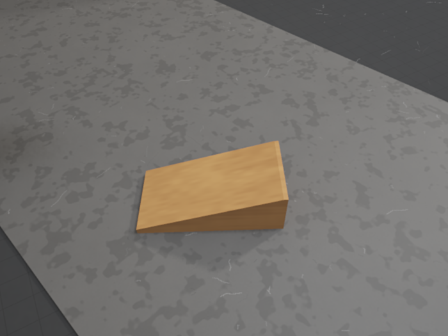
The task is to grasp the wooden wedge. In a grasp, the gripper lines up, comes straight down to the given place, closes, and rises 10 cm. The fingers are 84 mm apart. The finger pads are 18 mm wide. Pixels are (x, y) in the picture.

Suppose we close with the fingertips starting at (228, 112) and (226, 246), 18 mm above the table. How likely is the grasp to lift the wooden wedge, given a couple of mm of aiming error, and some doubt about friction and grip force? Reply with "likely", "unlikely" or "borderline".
borderline
